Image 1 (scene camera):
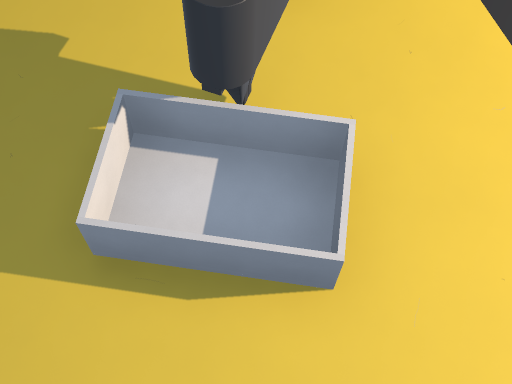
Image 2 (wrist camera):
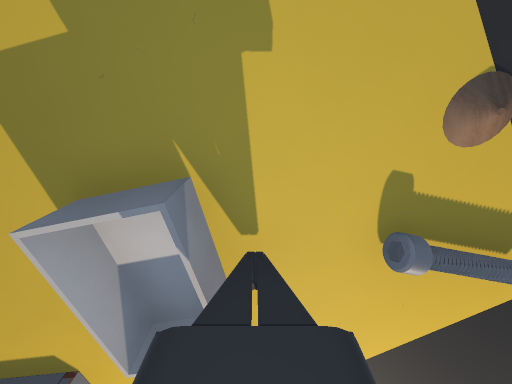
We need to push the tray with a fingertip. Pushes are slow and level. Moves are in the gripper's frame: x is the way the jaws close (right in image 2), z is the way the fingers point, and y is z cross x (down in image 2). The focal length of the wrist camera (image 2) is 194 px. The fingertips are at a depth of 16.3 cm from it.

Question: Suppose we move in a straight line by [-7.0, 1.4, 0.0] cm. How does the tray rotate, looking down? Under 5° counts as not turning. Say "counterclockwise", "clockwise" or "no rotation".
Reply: no rotation
